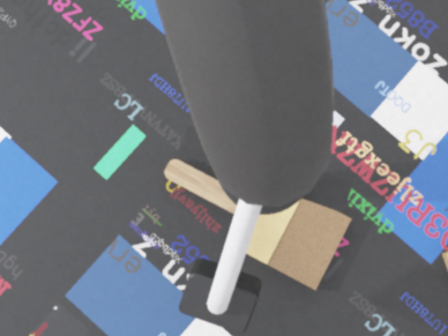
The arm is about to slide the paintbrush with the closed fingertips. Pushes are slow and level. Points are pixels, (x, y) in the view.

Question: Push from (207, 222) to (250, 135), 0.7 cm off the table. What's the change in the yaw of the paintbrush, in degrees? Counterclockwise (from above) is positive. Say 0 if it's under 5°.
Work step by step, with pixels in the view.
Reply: In the view, it goes mostly up.
The center of mass is at (269, 220).
The push's line passes left of the center of mass.
Pushing up, left of the center of mass, turns it clockwise.
Answer: -46
